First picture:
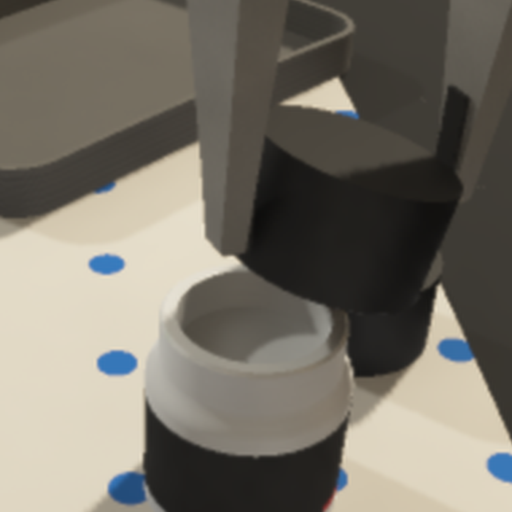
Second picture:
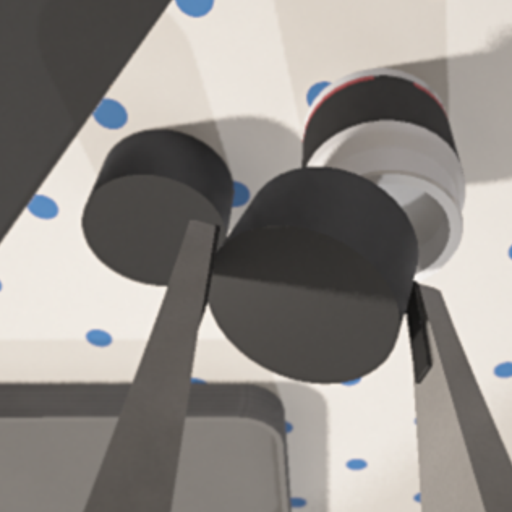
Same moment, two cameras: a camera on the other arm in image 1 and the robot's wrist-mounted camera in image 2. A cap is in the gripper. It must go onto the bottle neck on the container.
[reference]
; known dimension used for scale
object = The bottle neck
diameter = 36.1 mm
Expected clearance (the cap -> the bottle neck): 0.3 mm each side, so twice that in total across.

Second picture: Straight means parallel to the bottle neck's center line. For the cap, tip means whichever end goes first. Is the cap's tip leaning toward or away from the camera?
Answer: It's leaning away from the camera.

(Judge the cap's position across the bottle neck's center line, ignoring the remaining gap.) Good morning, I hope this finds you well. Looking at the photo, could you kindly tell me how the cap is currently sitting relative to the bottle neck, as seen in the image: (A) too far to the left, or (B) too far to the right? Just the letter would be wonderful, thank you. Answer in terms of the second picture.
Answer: A

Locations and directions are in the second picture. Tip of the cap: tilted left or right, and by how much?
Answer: Right by 15°

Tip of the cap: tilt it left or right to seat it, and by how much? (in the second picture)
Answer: Left by 15°

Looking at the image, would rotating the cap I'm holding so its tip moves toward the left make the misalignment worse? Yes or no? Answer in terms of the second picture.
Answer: No

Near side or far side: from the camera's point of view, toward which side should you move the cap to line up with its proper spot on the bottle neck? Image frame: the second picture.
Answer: Far side

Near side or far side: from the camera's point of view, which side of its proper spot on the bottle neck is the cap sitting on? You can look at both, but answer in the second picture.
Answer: Near side
